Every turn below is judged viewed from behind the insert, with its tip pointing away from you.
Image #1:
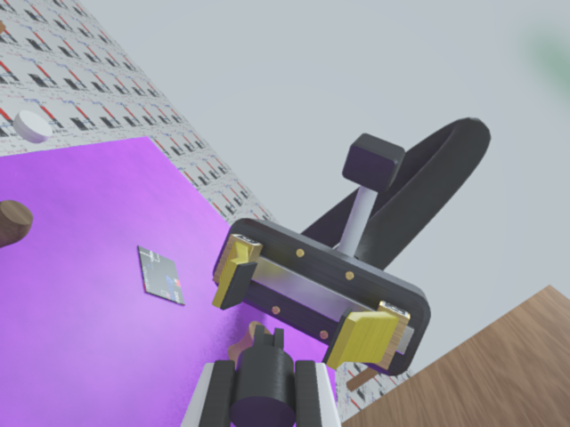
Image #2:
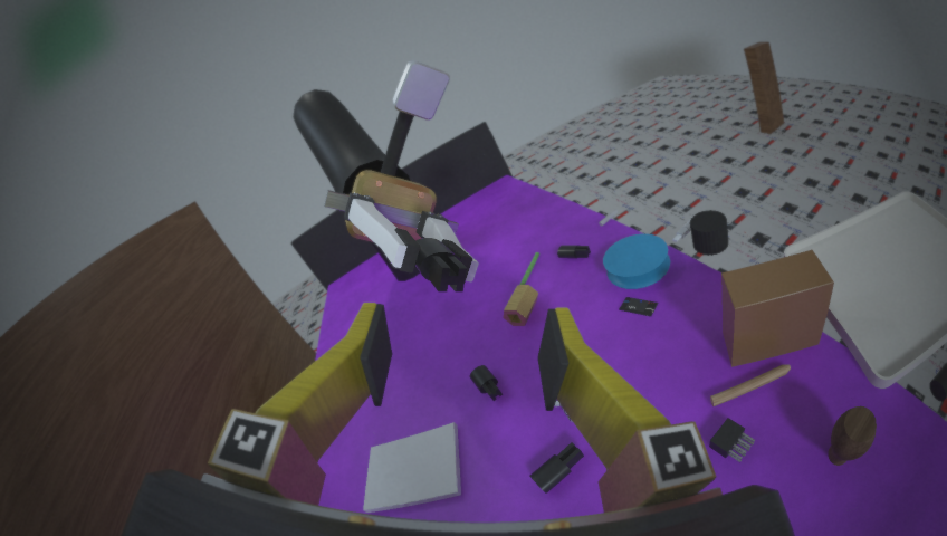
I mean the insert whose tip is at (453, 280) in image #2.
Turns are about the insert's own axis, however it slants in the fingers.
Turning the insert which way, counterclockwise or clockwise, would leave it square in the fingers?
Counterclockwise
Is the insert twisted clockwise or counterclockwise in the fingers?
Clockwise
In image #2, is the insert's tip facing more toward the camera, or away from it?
Toward
